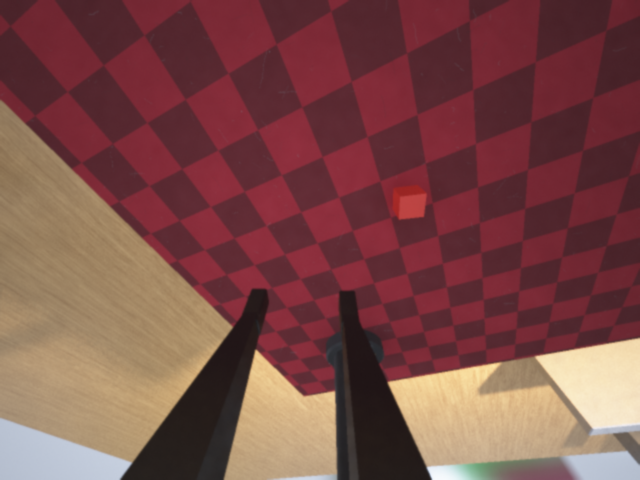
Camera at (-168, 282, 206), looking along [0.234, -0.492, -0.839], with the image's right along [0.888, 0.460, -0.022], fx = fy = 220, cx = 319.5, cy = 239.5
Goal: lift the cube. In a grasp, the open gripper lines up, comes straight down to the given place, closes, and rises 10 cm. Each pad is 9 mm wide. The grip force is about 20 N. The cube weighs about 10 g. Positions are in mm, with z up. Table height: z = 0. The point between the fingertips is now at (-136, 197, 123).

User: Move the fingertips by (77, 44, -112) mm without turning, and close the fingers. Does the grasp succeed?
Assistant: Yes.

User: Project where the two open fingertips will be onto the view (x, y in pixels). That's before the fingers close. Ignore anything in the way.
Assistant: (386, 205) and (426, 206)
